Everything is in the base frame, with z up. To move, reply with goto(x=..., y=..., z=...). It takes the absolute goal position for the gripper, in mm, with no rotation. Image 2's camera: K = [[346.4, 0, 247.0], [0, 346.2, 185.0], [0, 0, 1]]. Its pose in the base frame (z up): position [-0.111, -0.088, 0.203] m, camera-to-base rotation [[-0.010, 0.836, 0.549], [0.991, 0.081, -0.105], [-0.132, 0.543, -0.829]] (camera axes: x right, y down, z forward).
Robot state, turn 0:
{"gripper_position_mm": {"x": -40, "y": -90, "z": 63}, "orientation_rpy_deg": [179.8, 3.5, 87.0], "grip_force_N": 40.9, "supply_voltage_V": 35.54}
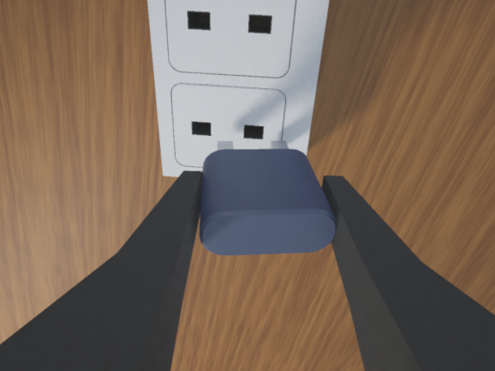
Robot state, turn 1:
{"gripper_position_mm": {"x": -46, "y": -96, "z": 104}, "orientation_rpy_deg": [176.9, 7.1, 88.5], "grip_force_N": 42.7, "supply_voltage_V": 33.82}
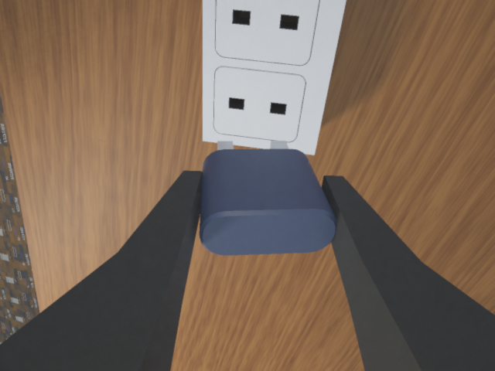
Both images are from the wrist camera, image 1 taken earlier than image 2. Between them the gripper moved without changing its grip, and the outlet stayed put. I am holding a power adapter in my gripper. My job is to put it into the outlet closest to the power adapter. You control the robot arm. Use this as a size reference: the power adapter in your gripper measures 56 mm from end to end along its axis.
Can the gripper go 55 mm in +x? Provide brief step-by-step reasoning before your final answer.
Now at {"x": -46, "y": -96, "z": 104}
Move by {"x": 55, "y": 0, "z": 0}
x: -46 + 55 = 9
y: -96 + 0 = -96
z: 104 + 0 = 104
So: goto(x=9, y=-96, z=104)

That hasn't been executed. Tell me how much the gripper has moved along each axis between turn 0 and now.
{"x": -6, "y": -6, "z": 41}

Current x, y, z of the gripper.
{"x": -46, "y": -96, "z": 104}
